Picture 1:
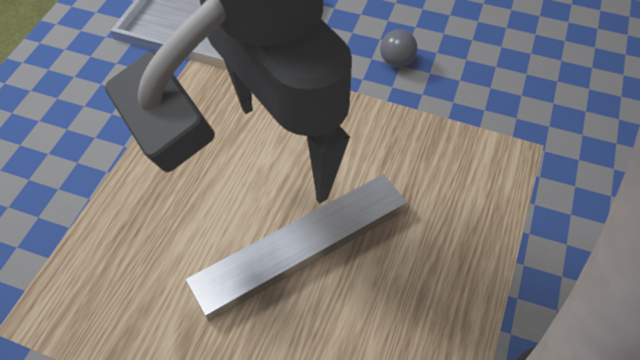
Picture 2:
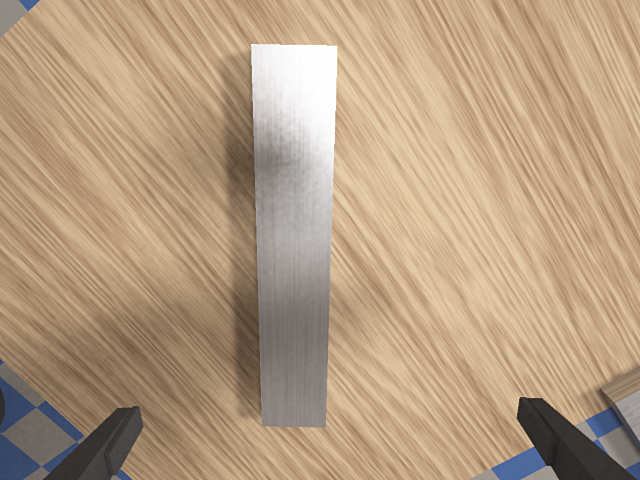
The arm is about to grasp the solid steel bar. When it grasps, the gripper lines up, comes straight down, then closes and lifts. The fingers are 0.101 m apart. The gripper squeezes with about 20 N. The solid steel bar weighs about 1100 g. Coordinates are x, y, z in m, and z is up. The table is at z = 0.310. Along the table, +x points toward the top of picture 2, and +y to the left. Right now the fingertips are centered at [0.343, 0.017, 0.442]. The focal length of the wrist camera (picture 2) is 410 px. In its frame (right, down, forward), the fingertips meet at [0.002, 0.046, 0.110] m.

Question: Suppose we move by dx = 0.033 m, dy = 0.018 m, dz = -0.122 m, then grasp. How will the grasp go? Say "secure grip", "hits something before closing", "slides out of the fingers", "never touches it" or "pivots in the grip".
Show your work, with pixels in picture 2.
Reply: Open fingertips: [196, 201] and [386, 196]
Their height above the table: 0.010 m
Way in: clear.
The fingers overlap it by 0.006 m from their tips.
Width at the pads: 0.039 m
Once gripped, the pads press on it head-on.
Weight: about 1100 g
Center of mass: [294, 259], 0.035 m horizontally from the middle of where it's gripped
That's more twist than the pads can resist.
Answer: pivots in the grip

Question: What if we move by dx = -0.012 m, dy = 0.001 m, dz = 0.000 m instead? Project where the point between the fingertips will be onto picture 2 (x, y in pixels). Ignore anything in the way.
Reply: [326, 446]
